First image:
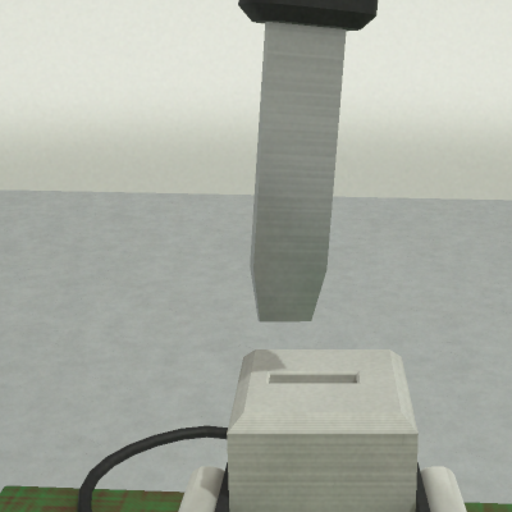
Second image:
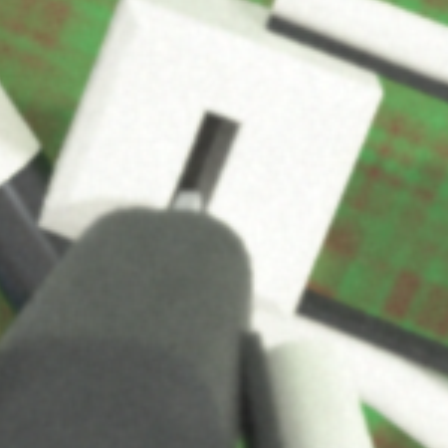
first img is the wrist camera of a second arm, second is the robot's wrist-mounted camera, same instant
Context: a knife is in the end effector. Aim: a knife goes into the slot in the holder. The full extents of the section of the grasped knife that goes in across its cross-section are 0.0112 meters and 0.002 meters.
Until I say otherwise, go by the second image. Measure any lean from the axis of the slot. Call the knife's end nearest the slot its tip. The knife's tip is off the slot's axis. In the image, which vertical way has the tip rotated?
Down

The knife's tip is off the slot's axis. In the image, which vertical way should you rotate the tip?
Up

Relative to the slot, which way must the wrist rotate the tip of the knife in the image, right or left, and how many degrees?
Left, 3 degrees

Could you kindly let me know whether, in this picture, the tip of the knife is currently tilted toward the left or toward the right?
The tip is tilted toward the right.

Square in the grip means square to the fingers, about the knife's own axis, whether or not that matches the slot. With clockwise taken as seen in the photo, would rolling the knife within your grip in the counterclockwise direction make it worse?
No

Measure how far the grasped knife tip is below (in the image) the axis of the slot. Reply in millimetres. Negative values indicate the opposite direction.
4.2

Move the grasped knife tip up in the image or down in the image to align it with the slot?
up

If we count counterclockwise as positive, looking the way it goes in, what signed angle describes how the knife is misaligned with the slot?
19°

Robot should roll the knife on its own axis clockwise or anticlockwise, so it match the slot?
clockwise
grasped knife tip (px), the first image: [284, 320]
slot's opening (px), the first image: [313, 377]
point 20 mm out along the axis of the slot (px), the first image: [312, 250]
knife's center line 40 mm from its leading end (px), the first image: [304, 42]
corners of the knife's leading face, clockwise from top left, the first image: [258, 320], [309, 319], [311, 321], [259, 322]
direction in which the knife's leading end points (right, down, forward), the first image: [-0.08, 0.97, 0.22]
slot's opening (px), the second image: [200, 175]
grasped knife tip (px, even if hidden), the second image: [193, 237]
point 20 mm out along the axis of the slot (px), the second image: [200, 223]
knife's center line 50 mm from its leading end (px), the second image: [153, 335]
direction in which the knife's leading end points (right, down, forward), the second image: [0.10, -0.04, 0.99]
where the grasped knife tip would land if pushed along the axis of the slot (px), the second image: [193, 214]
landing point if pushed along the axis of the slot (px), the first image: [285, 379]

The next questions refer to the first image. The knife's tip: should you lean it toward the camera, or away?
away
